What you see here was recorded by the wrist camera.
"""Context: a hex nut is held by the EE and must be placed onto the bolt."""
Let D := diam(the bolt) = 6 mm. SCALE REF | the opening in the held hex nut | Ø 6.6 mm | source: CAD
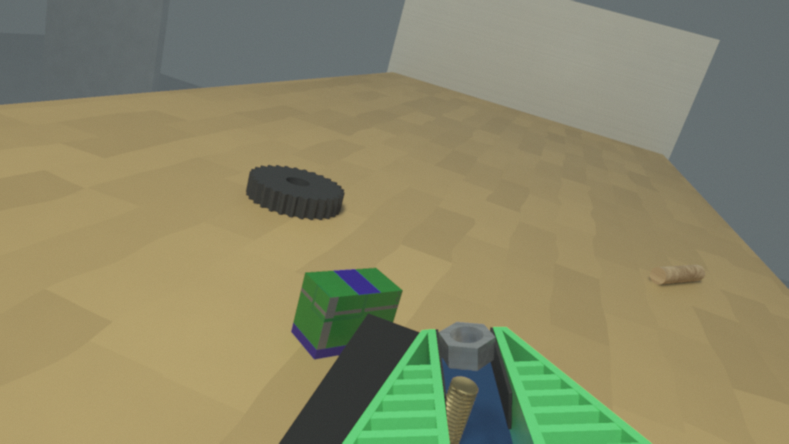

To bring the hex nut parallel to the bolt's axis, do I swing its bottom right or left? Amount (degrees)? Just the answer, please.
17° left
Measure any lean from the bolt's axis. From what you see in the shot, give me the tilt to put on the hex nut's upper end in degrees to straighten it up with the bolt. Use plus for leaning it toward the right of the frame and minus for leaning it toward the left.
17°
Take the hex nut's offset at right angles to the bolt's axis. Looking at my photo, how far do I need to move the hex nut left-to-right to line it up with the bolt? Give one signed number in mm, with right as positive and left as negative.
+1.5 mm
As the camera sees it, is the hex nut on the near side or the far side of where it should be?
the near side
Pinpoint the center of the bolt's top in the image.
(465, 384)
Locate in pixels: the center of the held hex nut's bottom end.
(466, 357)
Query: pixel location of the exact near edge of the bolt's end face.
(462, 391)
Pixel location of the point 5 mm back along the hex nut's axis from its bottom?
(466, 334)
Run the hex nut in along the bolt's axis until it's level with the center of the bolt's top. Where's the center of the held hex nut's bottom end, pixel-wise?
(456, 386)
